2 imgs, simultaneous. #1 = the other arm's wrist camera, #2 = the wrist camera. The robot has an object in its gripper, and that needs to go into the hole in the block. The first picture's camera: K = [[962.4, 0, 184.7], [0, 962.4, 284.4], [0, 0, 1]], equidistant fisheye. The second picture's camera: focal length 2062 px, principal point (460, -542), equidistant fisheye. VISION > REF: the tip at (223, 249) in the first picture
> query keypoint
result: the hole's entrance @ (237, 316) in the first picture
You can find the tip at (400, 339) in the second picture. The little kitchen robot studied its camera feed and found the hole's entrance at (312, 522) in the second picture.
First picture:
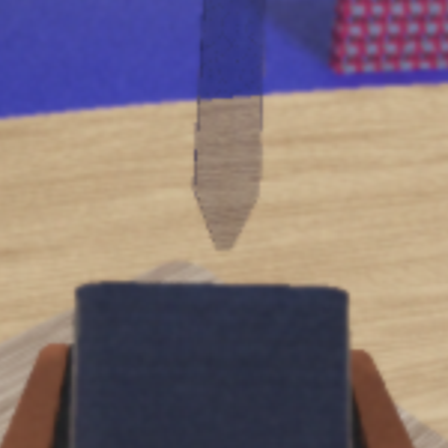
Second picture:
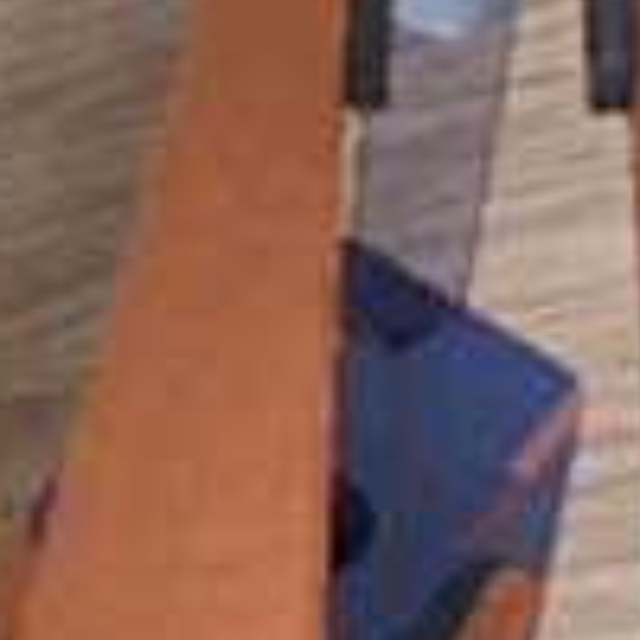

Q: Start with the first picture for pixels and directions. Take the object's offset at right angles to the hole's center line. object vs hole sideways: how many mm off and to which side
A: 1.6 mm, left
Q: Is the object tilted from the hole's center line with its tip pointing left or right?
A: Left
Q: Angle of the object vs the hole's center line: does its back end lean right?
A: Yes
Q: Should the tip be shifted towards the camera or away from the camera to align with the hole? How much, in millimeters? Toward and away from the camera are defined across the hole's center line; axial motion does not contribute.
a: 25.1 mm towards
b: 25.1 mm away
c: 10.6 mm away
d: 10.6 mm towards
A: d
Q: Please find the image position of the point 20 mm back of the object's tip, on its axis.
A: (230, 95)
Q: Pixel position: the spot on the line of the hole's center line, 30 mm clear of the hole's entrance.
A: (237, 57)
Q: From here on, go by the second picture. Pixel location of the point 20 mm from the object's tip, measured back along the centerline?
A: (424, 168)
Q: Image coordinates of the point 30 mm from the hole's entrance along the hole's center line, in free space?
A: (314, 286)
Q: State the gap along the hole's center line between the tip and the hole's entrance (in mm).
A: 10.3
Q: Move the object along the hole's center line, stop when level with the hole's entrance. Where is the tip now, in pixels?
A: (394, 415)
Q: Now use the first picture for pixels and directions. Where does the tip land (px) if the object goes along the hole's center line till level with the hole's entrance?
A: (223, 335)
